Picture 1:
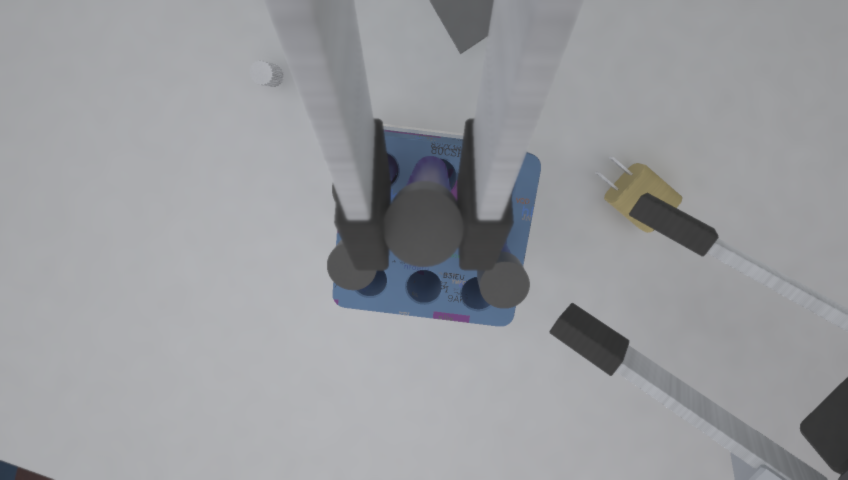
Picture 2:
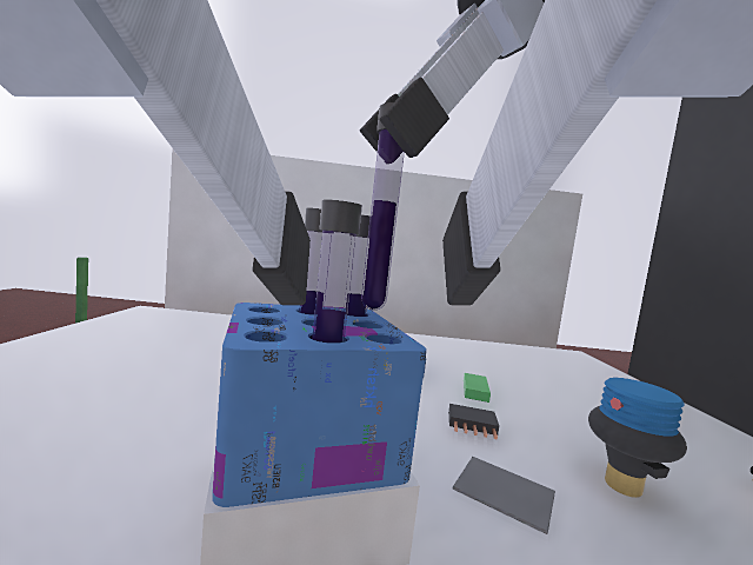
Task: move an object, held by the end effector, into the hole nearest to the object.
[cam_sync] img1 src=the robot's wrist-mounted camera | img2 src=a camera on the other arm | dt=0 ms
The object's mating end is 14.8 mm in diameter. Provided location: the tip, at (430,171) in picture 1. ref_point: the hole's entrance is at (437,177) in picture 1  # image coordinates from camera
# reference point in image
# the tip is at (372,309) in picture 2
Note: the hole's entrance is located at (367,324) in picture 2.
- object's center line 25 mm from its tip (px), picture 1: (429,178)
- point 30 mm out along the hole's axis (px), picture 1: (437,186)
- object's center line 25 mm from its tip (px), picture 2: (377,266)
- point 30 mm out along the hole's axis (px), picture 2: (373,271)
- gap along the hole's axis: 7.6 mm
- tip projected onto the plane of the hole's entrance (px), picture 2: (371,322)
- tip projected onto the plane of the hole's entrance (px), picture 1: (430,169)
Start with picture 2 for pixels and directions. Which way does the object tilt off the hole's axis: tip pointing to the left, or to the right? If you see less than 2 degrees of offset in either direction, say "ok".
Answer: ok
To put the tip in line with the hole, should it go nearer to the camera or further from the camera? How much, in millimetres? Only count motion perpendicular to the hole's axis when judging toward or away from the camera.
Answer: 4.6 mm nearer
